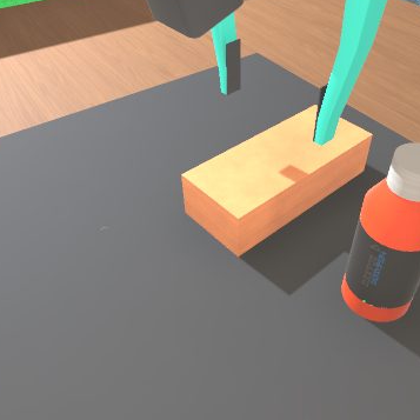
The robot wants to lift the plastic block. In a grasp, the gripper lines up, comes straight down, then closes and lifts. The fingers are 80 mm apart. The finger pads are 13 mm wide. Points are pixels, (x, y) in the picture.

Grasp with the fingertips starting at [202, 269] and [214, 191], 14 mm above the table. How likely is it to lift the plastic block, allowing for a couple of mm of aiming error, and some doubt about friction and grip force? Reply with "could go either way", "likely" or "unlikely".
unlikely
